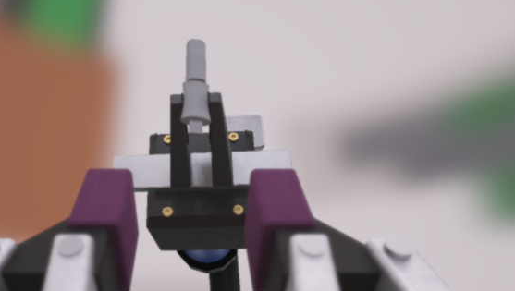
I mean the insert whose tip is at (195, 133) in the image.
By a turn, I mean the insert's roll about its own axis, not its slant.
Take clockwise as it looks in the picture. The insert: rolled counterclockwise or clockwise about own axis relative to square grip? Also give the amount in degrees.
10.2° clockwise

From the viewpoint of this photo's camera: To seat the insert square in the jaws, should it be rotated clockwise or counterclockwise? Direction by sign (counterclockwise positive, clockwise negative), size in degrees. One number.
10.2

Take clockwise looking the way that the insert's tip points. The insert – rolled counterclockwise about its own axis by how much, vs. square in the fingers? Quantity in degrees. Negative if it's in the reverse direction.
10.2
